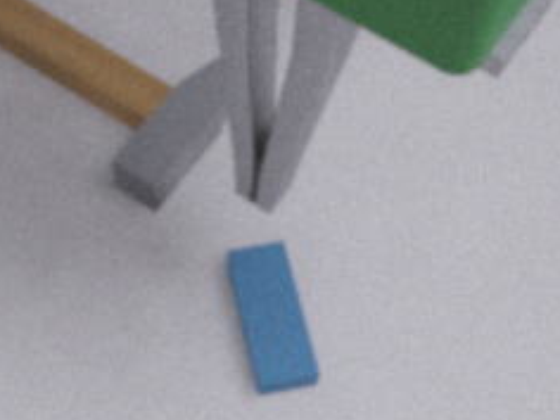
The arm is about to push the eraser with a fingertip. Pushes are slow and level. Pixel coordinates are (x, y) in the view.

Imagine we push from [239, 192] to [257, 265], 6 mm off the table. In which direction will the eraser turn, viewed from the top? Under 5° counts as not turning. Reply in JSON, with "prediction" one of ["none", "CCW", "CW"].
{"prediction": "none"}
